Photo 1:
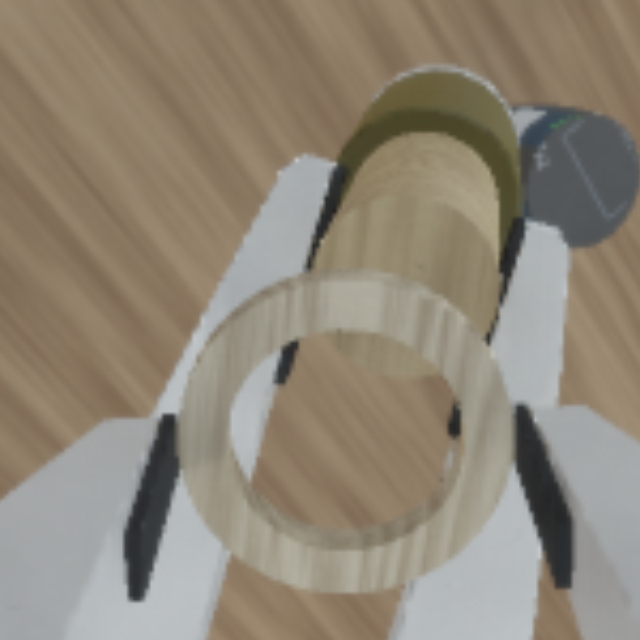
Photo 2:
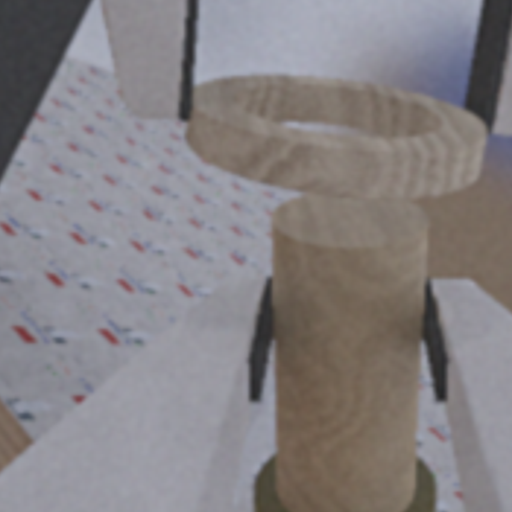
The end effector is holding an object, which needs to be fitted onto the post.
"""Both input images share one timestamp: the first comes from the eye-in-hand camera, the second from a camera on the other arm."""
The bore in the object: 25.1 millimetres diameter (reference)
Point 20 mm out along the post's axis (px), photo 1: (392, 341)
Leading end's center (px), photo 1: (345, 424)
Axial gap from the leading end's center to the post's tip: 13.7 mm
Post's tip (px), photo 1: (404, 288)
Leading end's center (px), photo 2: (333, 150)
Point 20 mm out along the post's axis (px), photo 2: (351, 76)
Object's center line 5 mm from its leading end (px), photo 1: (345, 442)
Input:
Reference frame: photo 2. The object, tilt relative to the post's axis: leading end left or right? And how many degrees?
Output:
Left, 6 deg
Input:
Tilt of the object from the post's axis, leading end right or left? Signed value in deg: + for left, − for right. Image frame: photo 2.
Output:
6
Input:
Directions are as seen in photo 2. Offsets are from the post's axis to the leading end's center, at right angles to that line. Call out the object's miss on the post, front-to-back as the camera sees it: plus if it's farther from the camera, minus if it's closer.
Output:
-12.8 mm
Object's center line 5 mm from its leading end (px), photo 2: (338, 110)
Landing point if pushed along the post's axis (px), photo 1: (357, 382)
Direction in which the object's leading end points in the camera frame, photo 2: [-0.12, 0.93, 0.35]
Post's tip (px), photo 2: (349, 216)
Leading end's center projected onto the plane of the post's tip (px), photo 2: (332, 253)
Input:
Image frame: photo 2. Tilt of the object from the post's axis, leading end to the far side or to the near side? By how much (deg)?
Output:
Near side, 2 deg
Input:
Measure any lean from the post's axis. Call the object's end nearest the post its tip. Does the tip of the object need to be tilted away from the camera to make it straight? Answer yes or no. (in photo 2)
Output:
yes
